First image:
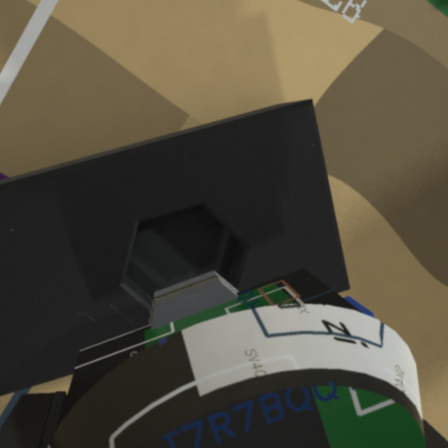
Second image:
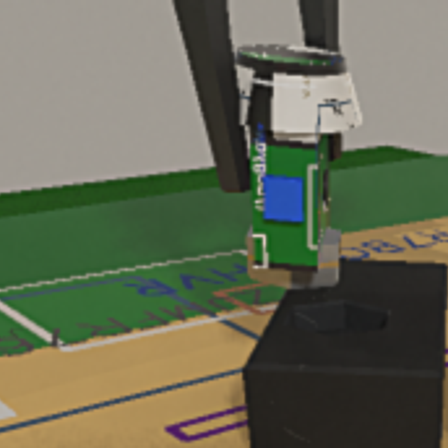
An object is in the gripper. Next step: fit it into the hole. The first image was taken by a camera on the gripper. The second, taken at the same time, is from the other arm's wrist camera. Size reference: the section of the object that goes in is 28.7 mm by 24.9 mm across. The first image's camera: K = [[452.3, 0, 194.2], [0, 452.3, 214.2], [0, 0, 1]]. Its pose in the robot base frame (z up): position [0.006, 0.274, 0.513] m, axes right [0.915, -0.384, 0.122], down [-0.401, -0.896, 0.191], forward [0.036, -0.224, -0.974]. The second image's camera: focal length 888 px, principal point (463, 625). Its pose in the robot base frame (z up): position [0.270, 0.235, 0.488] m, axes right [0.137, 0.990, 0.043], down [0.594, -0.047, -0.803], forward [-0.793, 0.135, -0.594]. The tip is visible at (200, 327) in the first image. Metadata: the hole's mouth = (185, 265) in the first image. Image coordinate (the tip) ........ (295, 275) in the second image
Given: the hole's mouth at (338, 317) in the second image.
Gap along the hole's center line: 11 mm
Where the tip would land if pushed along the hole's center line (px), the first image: (195, 308)
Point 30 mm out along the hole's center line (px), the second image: (333, 207)
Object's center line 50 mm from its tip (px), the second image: (292, 72)
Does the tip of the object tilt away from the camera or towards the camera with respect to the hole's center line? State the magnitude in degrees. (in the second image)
Away, 0.7°
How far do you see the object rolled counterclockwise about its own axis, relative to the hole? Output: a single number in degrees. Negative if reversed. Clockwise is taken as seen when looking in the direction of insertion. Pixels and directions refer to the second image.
3.5
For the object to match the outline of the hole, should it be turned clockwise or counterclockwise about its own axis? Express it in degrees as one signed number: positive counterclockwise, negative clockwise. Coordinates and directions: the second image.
-3.5
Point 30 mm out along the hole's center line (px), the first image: (201, 313)
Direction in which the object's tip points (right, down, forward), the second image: [-0.10, 0.80, 0.60]
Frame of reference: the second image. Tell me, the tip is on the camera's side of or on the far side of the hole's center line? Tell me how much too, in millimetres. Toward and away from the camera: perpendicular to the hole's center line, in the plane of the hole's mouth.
Far side, 2 mm
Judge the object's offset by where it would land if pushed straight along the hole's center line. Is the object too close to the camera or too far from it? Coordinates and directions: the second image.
Too far
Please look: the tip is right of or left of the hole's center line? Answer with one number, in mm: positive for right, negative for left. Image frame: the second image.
-12
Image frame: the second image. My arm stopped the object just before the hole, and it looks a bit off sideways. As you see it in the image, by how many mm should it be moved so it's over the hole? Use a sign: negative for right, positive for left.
-12 mm
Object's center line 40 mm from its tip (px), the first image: (234, 430)
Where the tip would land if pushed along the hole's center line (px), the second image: (298, 314)
